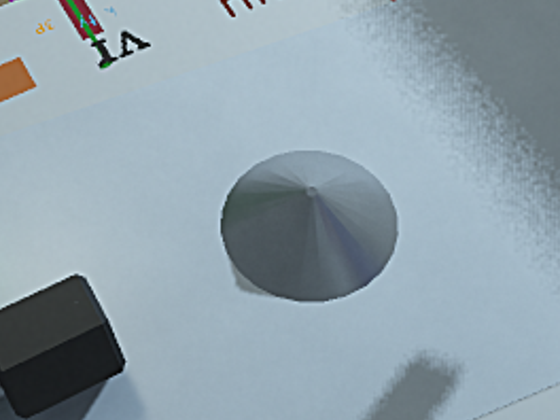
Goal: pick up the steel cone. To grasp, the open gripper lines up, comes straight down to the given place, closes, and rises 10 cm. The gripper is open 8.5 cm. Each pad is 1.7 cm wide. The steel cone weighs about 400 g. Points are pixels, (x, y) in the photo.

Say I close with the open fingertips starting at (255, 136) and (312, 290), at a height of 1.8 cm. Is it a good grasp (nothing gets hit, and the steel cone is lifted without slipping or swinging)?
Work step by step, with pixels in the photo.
Way in: clear.
The fingers overlap it by 0.7 cm from their tips.
They meet a corner or a slope.
That's too steep for friction to hold.
Answer: No
